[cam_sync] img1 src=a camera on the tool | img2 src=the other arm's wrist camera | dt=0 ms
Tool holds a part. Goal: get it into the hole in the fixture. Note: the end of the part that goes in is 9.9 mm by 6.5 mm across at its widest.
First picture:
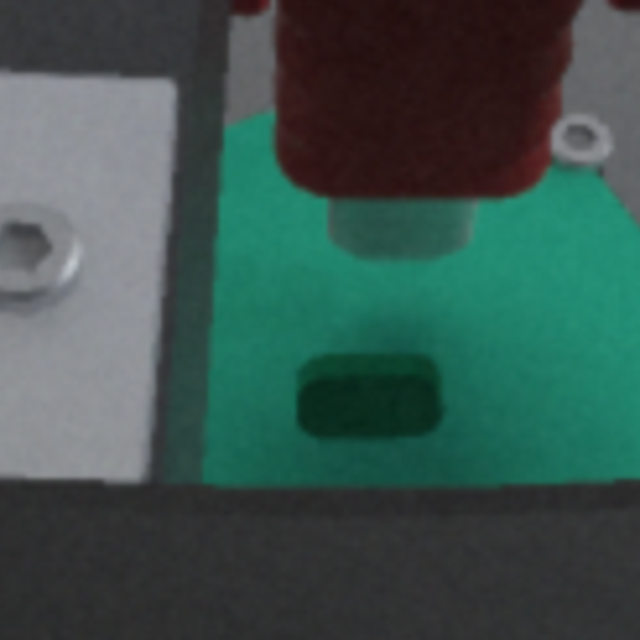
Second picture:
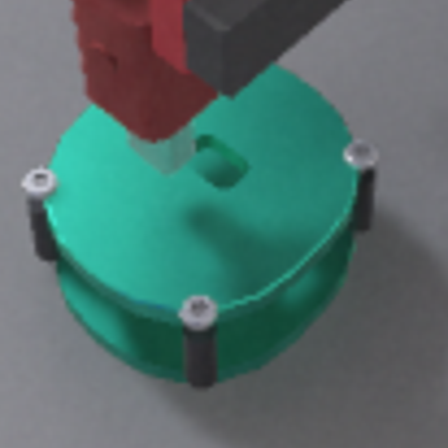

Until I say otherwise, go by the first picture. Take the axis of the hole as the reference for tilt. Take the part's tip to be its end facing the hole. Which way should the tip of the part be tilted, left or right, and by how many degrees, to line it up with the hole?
Right, 2 degrees

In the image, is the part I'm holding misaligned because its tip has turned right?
No

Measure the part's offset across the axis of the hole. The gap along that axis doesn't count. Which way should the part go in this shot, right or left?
It should go left.

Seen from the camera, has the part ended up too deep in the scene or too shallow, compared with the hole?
Too deep

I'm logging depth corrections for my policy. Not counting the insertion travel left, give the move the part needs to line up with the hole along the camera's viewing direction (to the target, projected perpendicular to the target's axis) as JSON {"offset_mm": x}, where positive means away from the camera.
{"offset_mm": -8.9}

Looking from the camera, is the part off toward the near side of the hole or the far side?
Far side
